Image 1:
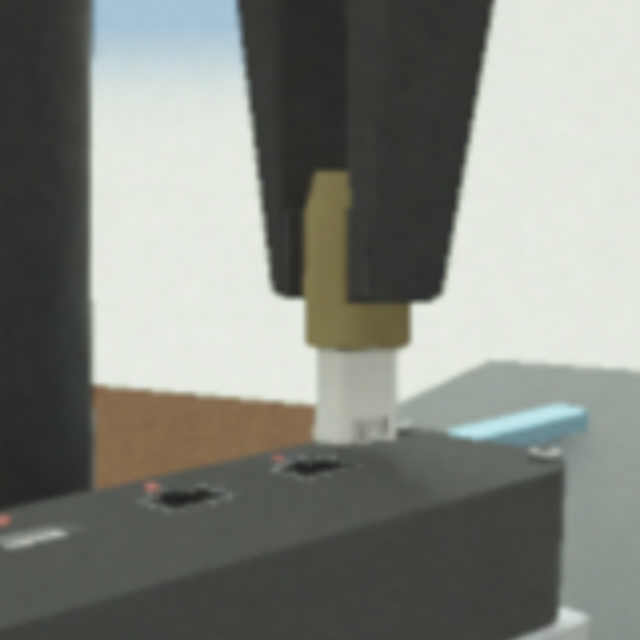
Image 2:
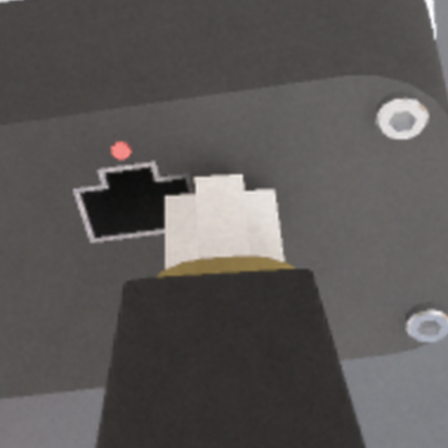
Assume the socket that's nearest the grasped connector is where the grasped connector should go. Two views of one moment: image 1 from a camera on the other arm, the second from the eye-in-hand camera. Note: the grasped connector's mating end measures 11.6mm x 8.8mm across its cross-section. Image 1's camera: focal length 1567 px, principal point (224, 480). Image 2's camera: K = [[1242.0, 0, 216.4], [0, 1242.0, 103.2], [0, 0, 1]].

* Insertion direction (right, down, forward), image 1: [0.01, 0.97, 0.24]
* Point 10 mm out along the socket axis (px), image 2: (132, 272)
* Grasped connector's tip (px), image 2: (221, 216)
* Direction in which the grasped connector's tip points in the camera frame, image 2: [-0.04, -0.54, 0.84]
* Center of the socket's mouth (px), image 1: (316, 467)
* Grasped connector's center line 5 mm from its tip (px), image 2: (223, 245)
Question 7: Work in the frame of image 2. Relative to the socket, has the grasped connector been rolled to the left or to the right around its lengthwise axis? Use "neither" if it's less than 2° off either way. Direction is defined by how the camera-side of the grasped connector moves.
Right
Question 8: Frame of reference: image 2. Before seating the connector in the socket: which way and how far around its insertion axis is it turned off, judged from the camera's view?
clockwise 8°
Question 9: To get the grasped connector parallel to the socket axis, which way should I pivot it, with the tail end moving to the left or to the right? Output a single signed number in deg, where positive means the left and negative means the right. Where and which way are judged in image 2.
3
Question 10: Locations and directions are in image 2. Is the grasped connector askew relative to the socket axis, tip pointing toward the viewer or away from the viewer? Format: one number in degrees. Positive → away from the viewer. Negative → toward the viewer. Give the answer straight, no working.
4
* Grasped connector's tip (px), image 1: (355, 440)
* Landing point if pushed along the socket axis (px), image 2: (221, 197)
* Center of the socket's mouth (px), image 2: (139, 208)
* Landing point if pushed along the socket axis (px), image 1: (355, 458)
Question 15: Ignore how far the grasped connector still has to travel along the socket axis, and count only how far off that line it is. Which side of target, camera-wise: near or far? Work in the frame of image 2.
Near.
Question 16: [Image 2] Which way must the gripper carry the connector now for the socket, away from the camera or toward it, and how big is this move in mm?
Away from the camera, 2.3 mm.
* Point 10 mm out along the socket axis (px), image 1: (316, 405)
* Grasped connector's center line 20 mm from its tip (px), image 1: (358, 316)
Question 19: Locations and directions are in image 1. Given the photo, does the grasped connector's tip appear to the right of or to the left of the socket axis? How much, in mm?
Right, 6.3 mm
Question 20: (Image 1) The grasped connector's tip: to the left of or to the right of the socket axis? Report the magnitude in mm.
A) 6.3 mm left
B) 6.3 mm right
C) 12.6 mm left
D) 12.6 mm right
B
